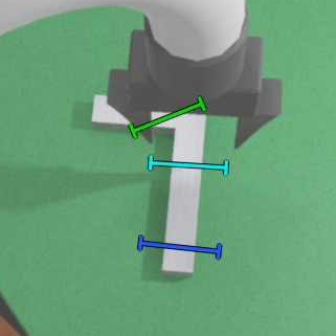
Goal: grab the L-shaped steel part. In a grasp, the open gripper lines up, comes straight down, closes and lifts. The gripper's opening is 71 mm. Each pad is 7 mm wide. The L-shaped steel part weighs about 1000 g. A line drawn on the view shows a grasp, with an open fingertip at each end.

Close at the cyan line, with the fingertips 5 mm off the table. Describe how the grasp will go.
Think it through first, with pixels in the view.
Open fingertips: (150, 162) and (226, 167)
Way in: clear.
The fingers overlap it by 16 mm from their tips.
Width at the pads: 26 mm
Once gripped, the pads press on it head-on.
Weight: about 1000 g
Center of mass: (168, 163), 16 mm horizontally from the middle of where it's gripped
The pads can hold that.
Answer: It's held firmly, and lifts cleanly.
